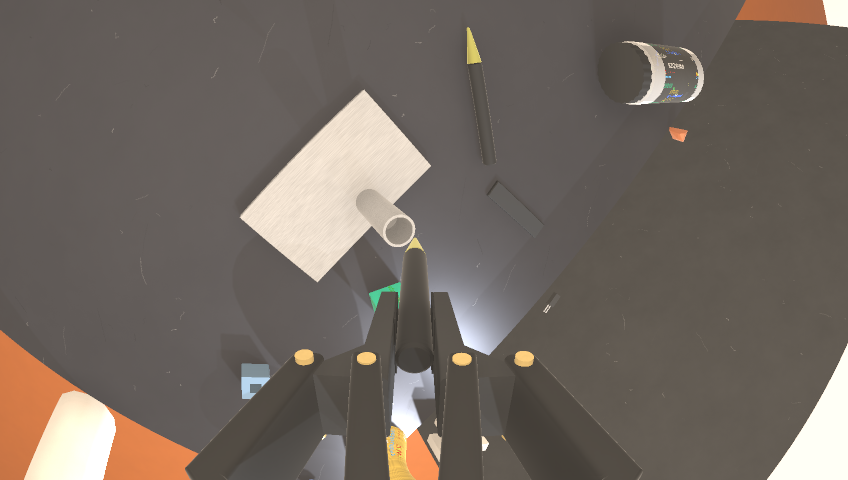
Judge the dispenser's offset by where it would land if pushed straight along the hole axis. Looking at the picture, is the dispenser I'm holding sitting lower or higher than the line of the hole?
lower

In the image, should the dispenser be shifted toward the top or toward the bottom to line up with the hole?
Toward the top

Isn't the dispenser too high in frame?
No

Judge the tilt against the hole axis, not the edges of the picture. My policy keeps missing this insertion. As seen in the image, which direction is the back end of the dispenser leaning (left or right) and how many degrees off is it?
Left, 21 degrees

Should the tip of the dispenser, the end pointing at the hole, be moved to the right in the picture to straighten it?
No

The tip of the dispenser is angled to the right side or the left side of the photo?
It is angled to the right side.

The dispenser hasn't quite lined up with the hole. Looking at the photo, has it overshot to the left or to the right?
It has overshot to the right.

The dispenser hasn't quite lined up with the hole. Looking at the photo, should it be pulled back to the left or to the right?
It should be pulled back to the left.

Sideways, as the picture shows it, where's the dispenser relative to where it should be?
Too far right
